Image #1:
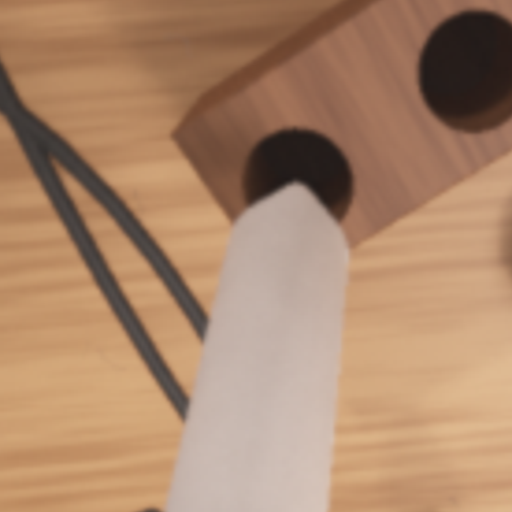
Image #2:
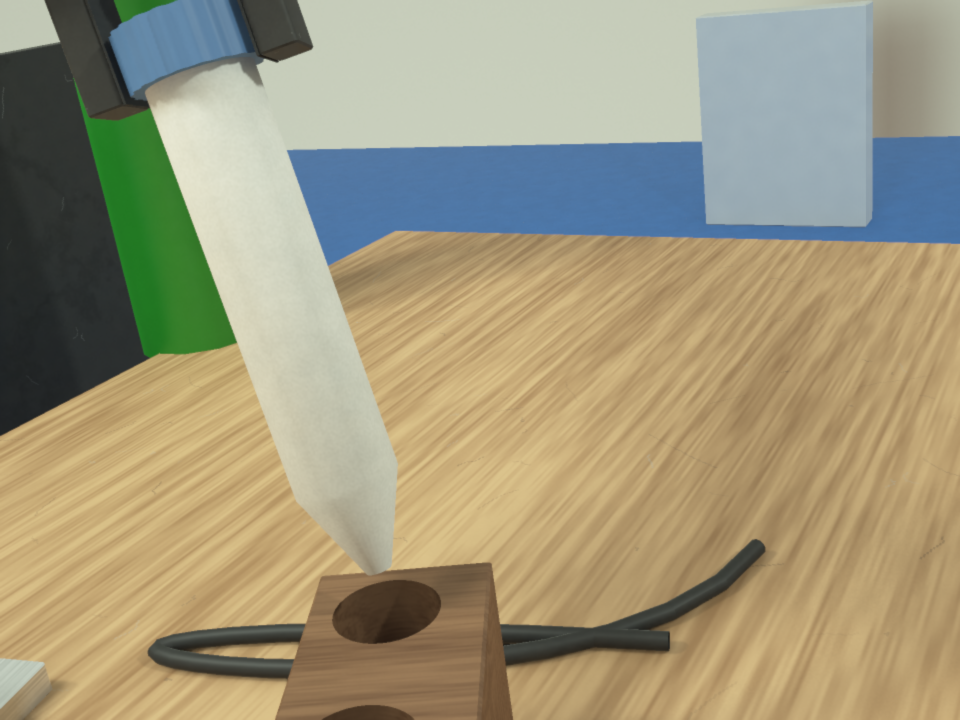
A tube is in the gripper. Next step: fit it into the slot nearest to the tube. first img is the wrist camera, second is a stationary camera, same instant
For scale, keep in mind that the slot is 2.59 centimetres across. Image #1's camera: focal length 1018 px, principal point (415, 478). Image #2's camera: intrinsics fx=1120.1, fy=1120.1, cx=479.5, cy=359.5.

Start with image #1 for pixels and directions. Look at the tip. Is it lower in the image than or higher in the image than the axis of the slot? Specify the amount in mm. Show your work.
Tip at (297, 196), slot at (298, 185)
Gap along the axis ≈ 11.4 mm
Pushed straight in, it lands at (298, 185)
Its miss has a component of 0.4 px toward the top of the picture
Scale that way ≈ 4.41 px/mm
Offset = 0.4 / 4.41 = 0.1 mm
=> 0.1 mm higher

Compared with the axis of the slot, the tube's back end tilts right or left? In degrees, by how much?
4° left

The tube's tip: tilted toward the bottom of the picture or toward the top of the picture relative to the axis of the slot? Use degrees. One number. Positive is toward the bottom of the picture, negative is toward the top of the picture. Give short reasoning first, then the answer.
Tip at (297, 196)
50 mm back along its center line: (275, 335)
If it were straight, that would be at (288, 263)
The difference has a component of 75.8 px toward the bottom of the picture
At about 5.29 px/mm, that's 75.8 / 5.29 = 14.3 mm
Its back end leans asin(14.3 / 50) = 17° that way, so its tip points toward the top of the picture
=> -17

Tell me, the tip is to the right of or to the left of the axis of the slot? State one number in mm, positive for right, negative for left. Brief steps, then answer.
Tip at (297, 196), slot at (298, 185)
Gap along the axis ≈ 11.4 mm
Pushed straight in, it lands at (298, 185)
Its miss has a component of 0.7 px right
Scale that way ≈ 4.36 px/mm
Offset = 0.7 / 4.36 = 0.2 mm
=> 0.2
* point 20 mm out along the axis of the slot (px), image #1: (295, 206)
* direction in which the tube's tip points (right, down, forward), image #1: [0.00, -0.71, 0.70]
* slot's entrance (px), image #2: (386, 610)
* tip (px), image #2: (379, 569)
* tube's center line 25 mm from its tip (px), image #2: (342, 469)
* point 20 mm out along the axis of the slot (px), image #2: (373, 536)
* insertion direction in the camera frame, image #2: [0.12, 0.92, 0.36]
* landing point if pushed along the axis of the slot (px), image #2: (386, 610)
